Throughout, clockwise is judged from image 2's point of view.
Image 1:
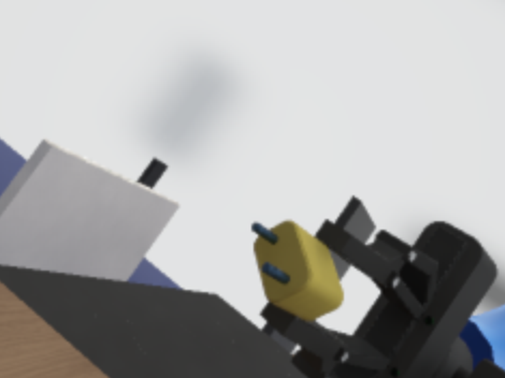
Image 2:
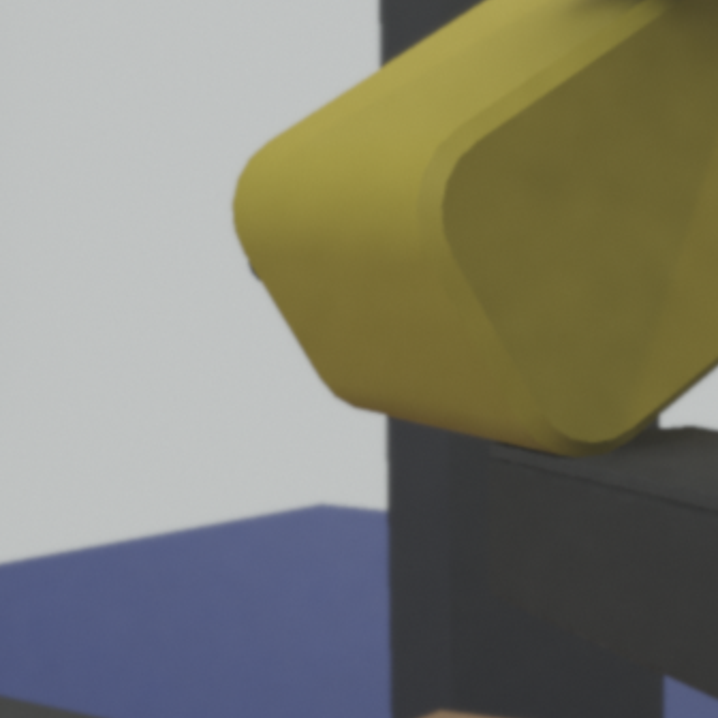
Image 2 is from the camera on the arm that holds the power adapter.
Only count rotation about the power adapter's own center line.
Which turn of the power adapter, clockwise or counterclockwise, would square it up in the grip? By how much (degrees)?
clockwise, 32°
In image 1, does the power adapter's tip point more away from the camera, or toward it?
toward
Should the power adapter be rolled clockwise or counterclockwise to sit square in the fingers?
clockwise
